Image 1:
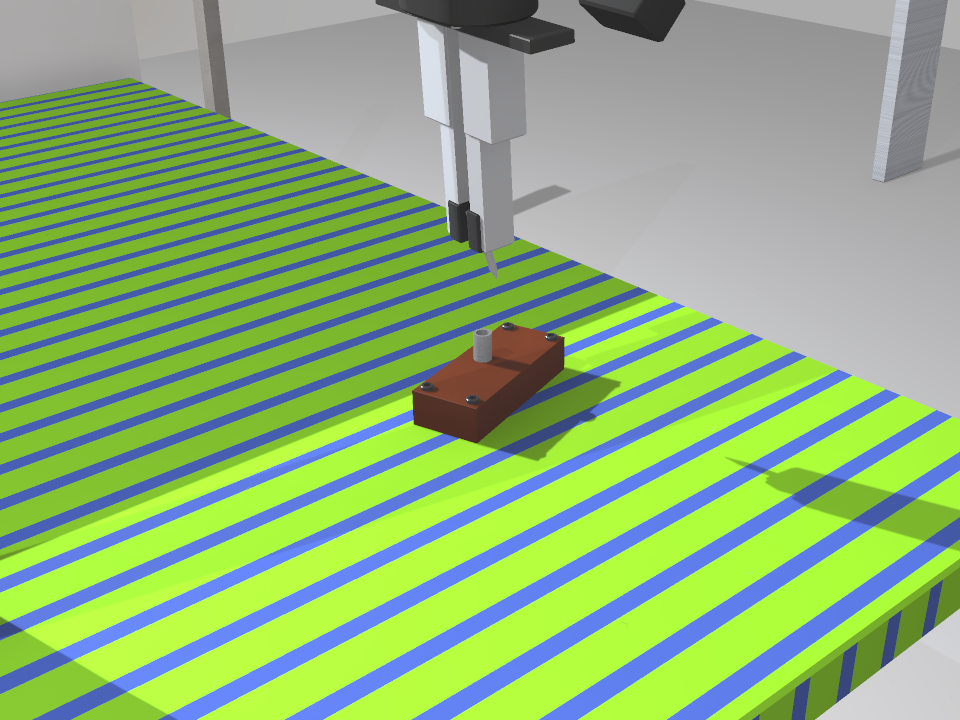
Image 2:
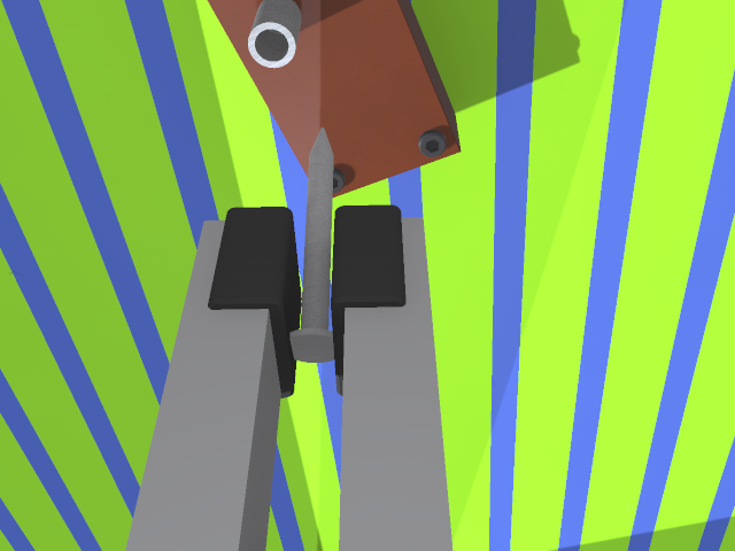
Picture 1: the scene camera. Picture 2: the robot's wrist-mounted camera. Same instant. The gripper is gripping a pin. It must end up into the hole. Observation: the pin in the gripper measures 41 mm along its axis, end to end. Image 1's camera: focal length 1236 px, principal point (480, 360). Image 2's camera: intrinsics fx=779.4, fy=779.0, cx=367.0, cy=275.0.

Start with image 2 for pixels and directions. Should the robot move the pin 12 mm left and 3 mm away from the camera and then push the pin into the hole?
No. Swing the pin's back end 5° left and 18° towards the camera, pivoting on its tip. Then make that move, and guide it straight in.
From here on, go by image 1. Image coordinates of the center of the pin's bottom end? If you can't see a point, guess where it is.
(496, 278)
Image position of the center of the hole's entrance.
(482, 332)
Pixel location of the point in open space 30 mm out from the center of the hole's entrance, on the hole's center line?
(481, 279)
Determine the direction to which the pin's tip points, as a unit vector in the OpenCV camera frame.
[0.26, 0.75, 0.60]
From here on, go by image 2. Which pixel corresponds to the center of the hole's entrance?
(271, 45)
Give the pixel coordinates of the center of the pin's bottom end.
(322, 128)
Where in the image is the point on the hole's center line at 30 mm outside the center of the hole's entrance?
(252, 115)
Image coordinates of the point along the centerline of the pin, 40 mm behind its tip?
(314, 339)
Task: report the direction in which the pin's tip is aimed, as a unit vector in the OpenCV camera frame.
[0.00, -0.85, 0.53]
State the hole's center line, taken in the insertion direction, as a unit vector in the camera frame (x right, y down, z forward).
[0.02, -0.64, 0.77]
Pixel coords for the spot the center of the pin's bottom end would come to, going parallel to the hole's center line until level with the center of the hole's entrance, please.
(332, 44)
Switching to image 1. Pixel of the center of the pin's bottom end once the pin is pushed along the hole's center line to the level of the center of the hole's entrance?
(497, 340)
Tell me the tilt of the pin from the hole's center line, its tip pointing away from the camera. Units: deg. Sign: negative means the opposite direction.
11
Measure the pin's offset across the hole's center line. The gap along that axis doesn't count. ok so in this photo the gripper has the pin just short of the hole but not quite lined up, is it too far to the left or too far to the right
too far to the right
